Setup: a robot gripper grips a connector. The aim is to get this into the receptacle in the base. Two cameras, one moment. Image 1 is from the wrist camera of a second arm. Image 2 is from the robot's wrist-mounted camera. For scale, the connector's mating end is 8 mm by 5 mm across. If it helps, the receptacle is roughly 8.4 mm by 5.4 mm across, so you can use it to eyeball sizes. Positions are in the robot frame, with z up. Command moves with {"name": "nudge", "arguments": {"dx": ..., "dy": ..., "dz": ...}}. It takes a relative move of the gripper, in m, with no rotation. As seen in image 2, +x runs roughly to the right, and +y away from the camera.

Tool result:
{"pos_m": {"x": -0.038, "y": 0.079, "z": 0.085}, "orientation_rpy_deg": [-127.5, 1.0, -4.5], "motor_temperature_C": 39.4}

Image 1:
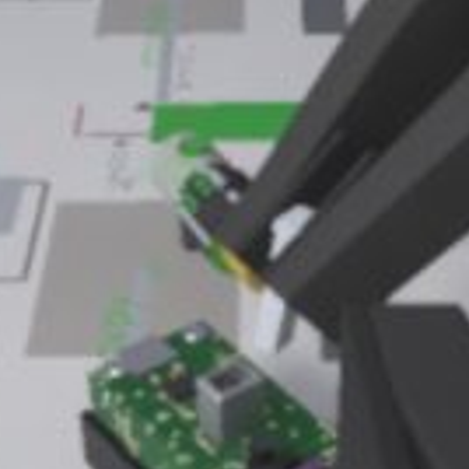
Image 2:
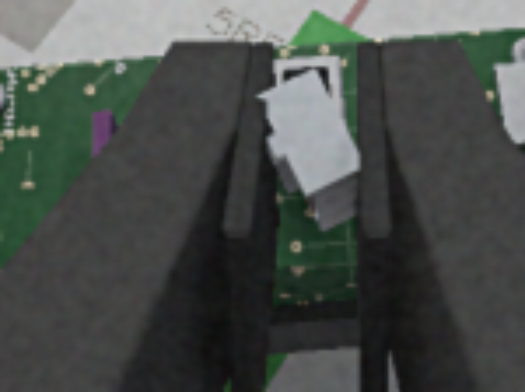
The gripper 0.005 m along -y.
{"name": "nudge", "arguments": {"dx": 0.000, "dy": -0.005, "dz": 0.000}}
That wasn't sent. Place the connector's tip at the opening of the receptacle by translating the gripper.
{"name": "nudge", "arguments": {"dx": -0.001, "dy": 0.012, "dz": -0.002}}
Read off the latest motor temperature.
39.4 C
